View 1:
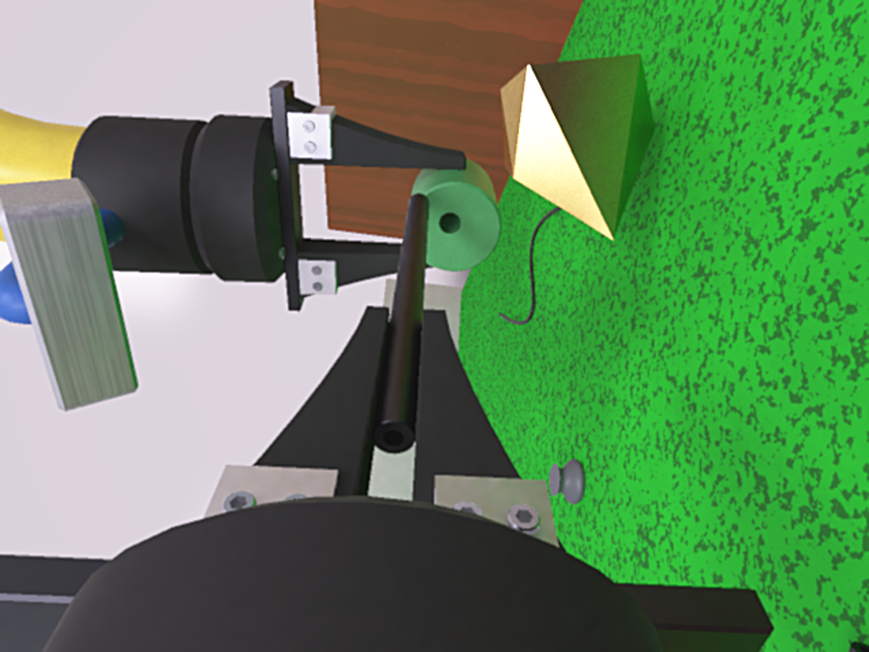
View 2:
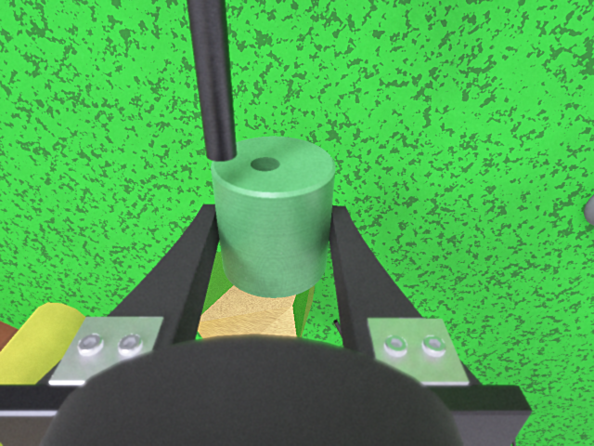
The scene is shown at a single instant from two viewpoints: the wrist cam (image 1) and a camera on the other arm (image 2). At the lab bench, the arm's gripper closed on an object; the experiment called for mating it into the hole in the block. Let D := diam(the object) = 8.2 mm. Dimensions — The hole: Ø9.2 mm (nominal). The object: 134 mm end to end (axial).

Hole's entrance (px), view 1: (450, 223)
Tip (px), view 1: (419, 203)
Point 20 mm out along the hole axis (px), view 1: (450, 241)
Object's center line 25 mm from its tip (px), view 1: (416, 226)
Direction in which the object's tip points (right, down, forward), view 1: [0.01, -0.51, 0.86]
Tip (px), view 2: (221, 154)
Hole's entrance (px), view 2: (265, 164)
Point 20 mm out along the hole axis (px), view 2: (263, 99)
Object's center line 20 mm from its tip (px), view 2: (213, 77)
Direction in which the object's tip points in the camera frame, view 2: [-0.02, 0.80, 0.60]
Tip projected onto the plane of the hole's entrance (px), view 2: (224, 185)
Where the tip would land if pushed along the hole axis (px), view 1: (419, 195)
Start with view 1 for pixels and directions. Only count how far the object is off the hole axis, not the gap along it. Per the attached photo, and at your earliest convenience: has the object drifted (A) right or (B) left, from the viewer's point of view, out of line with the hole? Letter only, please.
B
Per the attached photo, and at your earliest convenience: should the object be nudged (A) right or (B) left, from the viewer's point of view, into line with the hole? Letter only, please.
A
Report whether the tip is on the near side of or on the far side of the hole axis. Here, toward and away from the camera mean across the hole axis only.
Near side
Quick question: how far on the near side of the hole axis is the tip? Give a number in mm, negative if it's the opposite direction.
11.1
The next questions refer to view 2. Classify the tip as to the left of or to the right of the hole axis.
Left
